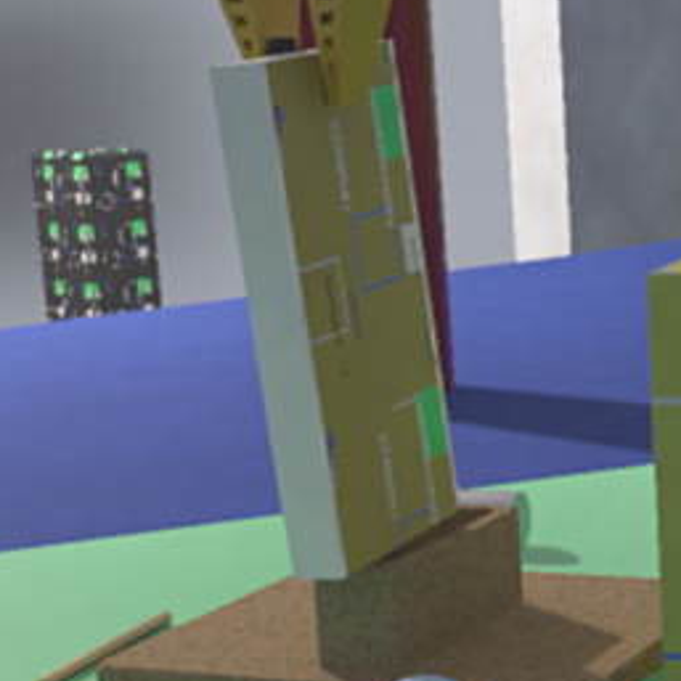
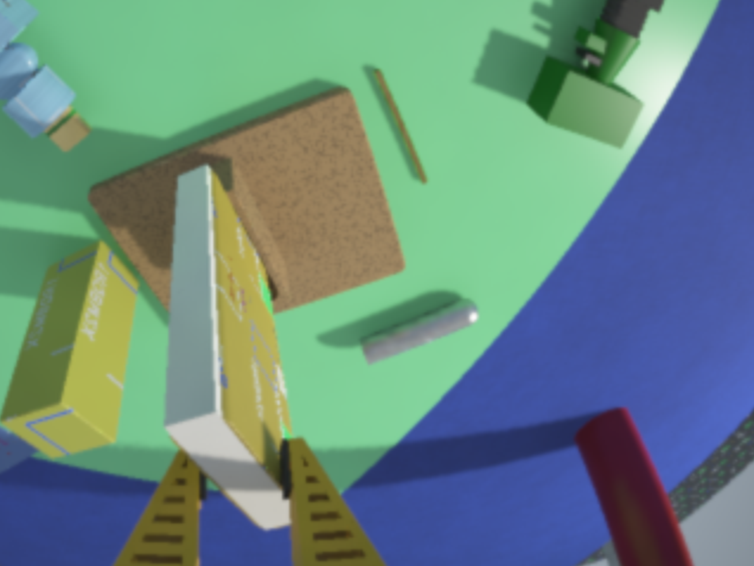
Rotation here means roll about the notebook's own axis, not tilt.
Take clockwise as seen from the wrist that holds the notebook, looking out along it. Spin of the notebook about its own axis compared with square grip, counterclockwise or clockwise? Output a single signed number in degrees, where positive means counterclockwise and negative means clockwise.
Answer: 25
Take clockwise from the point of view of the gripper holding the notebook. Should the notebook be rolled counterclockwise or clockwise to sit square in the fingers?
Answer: clockwise
